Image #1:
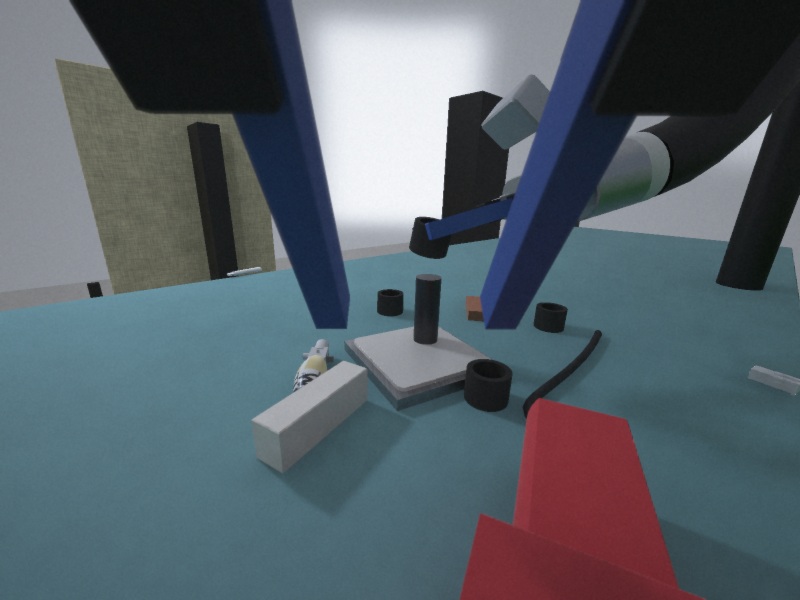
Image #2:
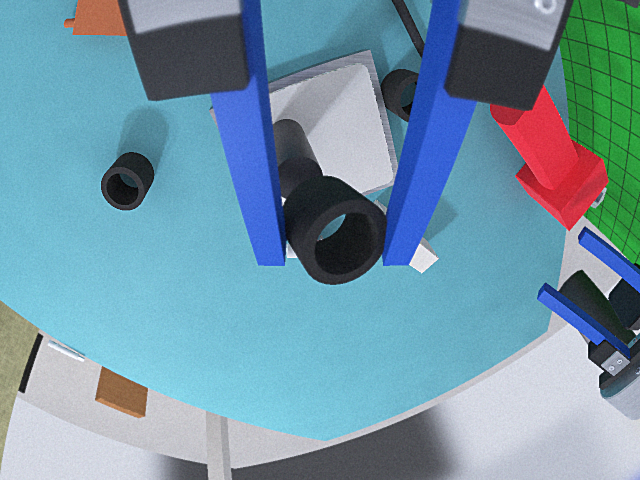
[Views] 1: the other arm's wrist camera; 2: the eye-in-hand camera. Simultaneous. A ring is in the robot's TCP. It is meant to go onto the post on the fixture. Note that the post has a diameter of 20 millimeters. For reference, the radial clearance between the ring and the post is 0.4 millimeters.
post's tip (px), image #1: (428, 277)
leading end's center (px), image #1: (427, 251)
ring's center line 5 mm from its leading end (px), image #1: (429, 244)
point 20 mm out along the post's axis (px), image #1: (430, 251)
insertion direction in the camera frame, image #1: [-0.03, 0.95, 0.32]
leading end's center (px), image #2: (319, 214)
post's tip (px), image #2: (298, 179)
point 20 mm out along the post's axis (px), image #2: (305, 206)
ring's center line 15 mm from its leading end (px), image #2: (338, 234)
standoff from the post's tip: 21.1 mm
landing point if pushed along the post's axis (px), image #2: (309, 185)
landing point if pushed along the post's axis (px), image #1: (426, 278)
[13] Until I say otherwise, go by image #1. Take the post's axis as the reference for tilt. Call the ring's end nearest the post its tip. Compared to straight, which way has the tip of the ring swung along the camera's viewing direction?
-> Away from the camera
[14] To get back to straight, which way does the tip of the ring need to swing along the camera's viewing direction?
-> Toward the camera
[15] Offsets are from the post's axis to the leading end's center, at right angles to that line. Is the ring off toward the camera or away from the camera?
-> toward the camera
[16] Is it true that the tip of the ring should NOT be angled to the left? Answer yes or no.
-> yes
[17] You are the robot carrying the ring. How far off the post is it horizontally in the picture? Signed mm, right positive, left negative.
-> -1.9 mm
